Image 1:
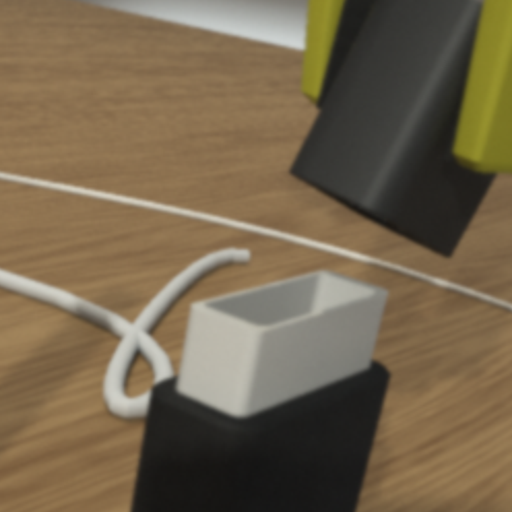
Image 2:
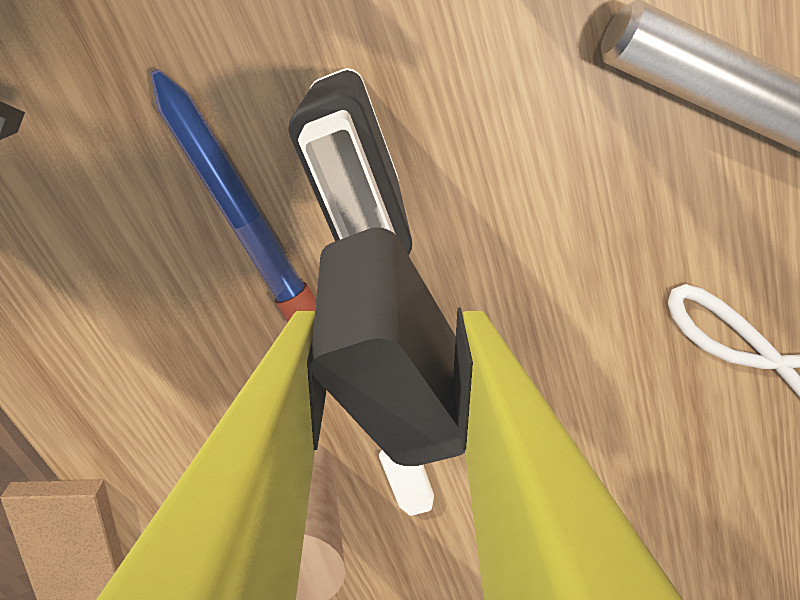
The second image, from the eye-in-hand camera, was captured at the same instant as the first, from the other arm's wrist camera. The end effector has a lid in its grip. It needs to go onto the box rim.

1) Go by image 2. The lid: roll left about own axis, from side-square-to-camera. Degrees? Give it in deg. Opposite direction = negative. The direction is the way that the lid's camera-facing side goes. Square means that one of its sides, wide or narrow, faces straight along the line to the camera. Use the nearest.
+23

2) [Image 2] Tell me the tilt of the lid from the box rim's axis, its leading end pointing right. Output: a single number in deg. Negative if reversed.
+2

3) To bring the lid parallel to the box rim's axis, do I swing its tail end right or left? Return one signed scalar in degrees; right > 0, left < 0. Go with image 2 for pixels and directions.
+2

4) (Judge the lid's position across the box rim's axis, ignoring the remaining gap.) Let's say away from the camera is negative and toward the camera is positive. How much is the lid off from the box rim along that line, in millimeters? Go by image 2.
-17.7 mm

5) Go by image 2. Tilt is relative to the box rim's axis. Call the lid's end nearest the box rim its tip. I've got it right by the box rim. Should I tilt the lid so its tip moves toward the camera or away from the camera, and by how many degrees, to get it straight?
Tip away from the camera, 20°

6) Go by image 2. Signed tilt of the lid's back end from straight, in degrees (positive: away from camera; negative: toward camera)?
+20°

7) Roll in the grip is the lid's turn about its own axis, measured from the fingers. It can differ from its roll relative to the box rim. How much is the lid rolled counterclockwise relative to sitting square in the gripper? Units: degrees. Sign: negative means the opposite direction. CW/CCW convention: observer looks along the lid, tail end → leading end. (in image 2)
+25

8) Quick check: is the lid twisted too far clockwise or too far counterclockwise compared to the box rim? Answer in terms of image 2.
counterclockwise

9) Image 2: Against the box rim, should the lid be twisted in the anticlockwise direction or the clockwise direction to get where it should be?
clockwise

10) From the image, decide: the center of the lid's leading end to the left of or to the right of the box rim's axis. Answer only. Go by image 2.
right

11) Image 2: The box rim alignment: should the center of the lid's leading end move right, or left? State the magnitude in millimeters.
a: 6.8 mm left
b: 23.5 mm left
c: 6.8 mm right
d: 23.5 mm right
a
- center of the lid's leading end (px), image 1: (374, 219)
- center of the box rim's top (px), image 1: (295, 297)
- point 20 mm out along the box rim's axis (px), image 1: (330, 136)
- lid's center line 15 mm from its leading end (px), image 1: (430, 114)
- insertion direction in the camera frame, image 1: [-0.14, 0.90, 0.41]
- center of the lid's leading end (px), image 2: (393, 300)
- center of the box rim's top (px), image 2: (353, 204)
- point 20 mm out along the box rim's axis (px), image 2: (351, 239)
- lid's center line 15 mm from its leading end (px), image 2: (395, 360)
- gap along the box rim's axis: 7.8 mm
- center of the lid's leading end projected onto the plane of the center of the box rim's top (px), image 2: (391, 284)
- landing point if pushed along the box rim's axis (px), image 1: (360, 275)
